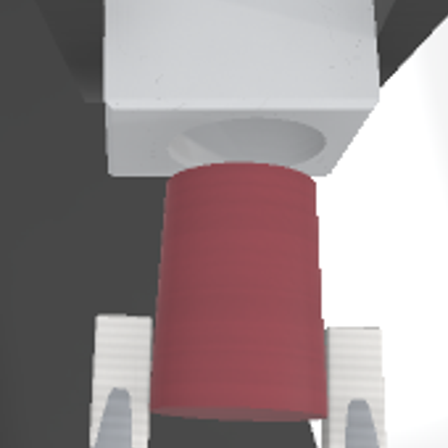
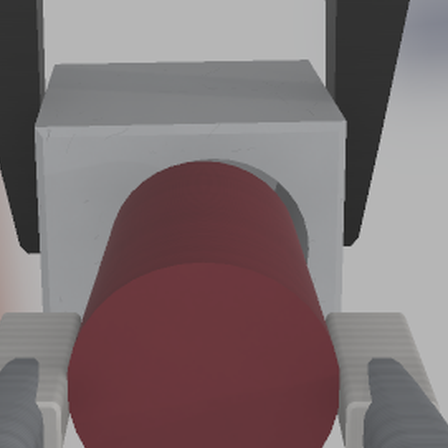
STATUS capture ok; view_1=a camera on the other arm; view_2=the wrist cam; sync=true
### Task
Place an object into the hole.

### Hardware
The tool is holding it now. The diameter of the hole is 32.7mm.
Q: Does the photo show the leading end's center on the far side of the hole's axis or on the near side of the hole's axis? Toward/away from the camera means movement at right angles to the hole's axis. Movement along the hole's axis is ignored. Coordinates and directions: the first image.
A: near side

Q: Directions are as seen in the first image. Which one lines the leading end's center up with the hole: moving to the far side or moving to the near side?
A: far side

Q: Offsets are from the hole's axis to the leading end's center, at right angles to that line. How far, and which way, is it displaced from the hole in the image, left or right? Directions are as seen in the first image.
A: 1.4 mm left

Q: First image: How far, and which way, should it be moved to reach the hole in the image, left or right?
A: 1.4 mm right

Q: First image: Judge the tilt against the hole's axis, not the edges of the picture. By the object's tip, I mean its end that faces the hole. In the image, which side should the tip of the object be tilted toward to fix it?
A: Left

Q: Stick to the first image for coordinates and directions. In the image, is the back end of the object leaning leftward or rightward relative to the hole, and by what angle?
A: Leftward, 3°
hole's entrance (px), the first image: x=246, y=147
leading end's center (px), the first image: x=240, y=187
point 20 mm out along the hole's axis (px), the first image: x=249, y=240
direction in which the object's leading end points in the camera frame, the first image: [0.04, -0.97, 0.25]
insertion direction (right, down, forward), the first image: [-0.01, -0.97, 0.26]
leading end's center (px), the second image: x=203, y=250
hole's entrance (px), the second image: x=212, y=251
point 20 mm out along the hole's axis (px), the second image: x=219, y=300
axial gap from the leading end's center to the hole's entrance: 10.0 mm
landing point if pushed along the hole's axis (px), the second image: x=200, y=228
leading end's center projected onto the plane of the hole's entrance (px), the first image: x=239, y=140
